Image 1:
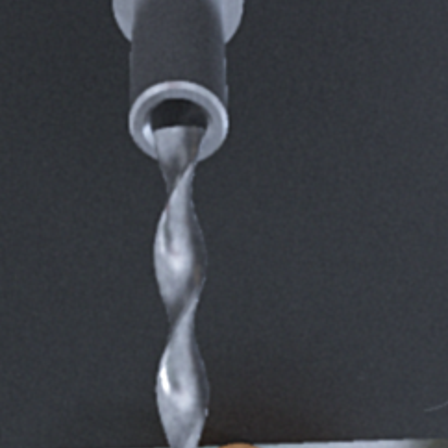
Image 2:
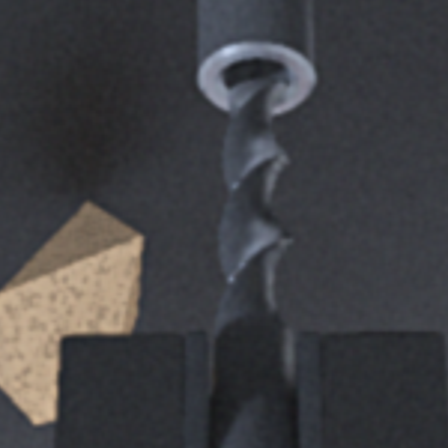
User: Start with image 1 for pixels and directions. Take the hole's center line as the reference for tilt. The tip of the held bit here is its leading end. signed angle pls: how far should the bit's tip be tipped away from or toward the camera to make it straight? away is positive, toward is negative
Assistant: +29.1°
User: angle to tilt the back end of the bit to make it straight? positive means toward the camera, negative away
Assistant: +29.1°
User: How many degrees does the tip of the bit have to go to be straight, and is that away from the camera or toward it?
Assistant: 29.1°, away from the camera
